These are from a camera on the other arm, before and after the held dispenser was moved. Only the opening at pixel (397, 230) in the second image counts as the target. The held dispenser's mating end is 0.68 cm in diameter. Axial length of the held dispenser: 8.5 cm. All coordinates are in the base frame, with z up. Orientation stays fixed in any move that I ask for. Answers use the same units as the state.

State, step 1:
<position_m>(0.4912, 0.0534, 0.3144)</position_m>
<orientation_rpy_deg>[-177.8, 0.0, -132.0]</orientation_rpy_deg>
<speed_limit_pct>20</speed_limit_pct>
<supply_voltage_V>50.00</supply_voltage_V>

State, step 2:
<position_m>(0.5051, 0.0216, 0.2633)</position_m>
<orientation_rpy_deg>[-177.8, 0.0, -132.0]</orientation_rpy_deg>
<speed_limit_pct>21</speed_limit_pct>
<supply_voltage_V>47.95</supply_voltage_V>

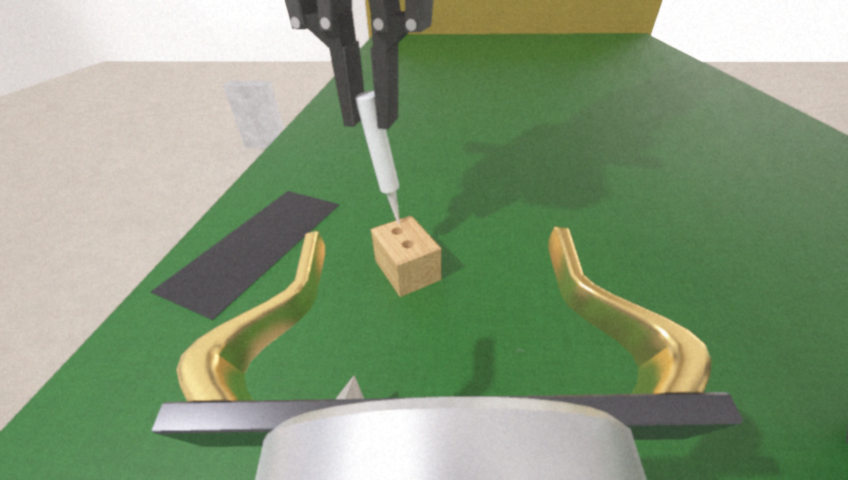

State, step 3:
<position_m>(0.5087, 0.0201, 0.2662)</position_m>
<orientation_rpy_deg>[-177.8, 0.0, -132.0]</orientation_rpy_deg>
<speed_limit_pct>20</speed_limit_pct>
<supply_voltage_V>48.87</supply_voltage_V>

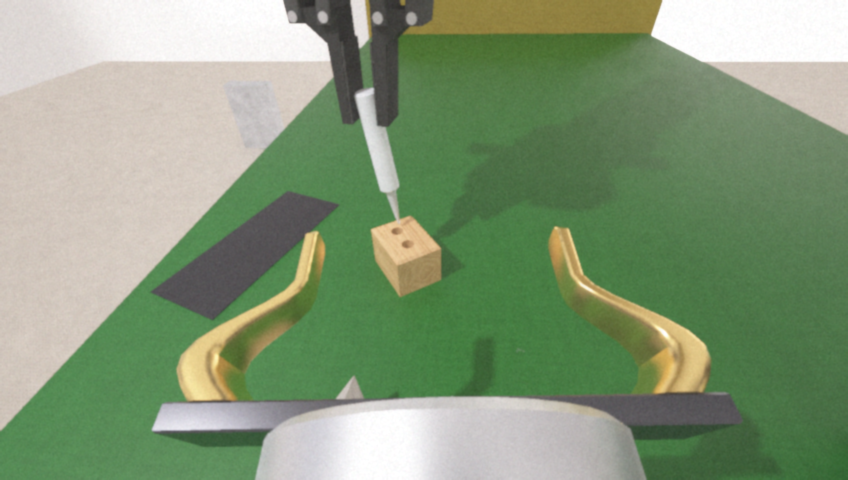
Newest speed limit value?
20%
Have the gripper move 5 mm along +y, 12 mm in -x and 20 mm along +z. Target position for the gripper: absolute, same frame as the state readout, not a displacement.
(0.4967, 0.0251, 0.2862)
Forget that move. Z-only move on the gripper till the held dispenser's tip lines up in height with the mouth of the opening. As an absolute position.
(0.5087, 0.0201, 0.2630)
